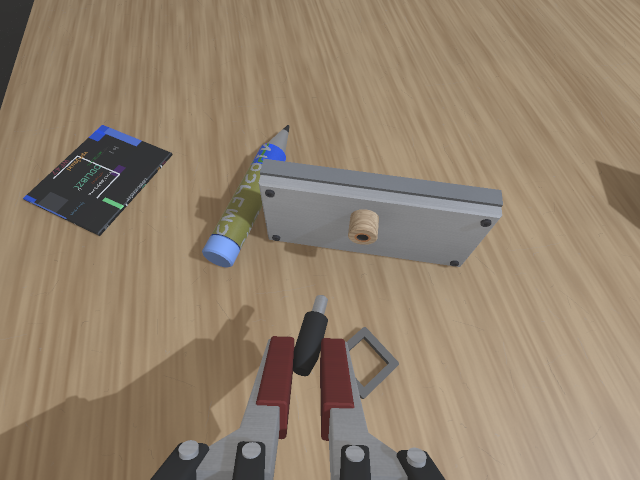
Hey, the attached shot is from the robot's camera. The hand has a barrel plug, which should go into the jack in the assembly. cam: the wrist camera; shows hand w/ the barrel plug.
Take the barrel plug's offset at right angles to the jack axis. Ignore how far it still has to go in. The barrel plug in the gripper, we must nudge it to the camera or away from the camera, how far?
Away from the camera, 7.4 mm.

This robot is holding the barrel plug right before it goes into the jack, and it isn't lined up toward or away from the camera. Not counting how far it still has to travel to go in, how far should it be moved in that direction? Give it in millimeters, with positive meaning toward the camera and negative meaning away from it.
-7.4 mm

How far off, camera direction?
7.4 mm too close to the camera.

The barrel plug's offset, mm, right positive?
-15.0 mm

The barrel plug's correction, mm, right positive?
15.0 mm

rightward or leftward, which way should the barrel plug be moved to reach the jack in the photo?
rightward

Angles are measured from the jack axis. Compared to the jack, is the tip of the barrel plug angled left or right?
Right.

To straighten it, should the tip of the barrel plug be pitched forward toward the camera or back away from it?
The tip should be pitched forward toward the camera.
